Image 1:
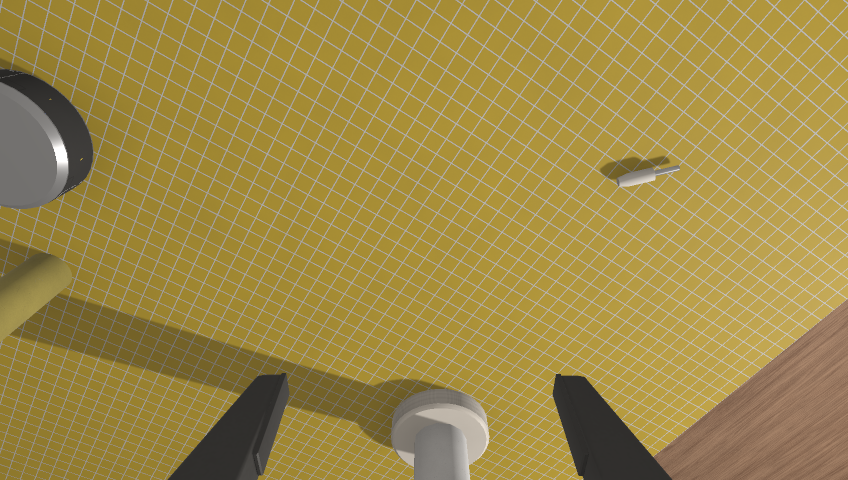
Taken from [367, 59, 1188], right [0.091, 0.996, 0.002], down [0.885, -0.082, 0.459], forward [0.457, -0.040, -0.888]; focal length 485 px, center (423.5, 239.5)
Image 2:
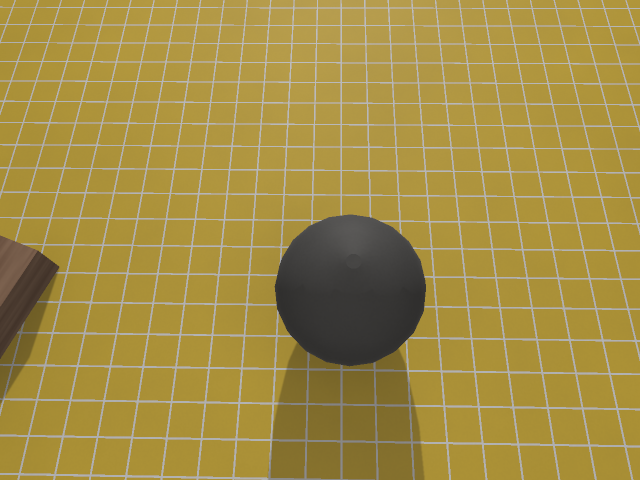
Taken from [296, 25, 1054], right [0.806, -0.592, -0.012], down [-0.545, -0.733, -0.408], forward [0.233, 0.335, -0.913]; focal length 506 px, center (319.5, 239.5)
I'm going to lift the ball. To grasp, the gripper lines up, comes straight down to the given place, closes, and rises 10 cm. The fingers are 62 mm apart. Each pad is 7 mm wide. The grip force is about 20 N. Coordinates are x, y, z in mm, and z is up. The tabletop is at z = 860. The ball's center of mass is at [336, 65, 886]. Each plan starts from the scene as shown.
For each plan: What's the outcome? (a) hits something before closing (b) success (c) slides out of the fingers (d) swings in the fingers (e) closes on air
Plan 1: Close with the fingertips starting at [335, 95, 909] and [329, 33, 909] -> c
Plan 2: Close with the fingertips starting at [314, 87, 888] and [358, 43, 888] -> b
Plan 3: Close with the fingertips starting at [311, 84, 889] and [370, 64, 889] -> b
